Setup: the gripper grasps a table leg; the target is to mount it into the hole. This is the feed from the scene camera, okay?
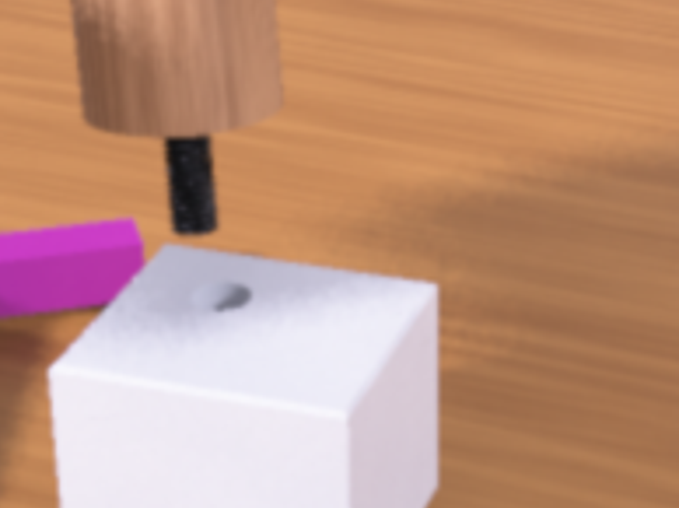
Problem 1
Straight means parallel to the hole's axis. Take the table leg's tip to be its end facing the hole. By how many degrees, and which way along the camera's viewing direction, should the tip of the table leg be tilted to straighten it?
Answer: 8° away from the camera
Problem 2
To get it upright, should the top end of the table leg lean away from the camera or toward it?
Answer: toward
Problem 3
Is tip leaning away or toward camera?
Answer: toward
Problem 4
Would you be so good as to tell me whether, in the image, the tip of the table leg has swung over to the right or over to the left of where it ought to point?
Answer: It has swung 2° over to the right.
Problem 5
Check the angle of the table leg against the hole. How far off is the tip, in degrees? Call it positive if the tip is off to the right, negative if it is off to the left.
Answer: +2°
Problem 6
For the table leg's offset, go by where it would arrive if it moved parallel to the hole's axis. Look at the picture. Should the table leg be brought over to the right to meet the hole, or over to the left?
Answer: right
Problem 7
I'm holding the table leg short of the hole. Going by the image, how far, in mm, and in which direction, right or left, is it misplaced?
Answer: 2.7 mm, left
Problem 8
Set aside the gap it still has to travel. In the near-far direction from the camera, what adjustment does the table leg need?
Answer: Move it nearer the camera.
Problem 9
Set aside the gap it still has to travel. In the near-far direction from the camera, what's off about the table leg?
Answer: It's too far from the camera.
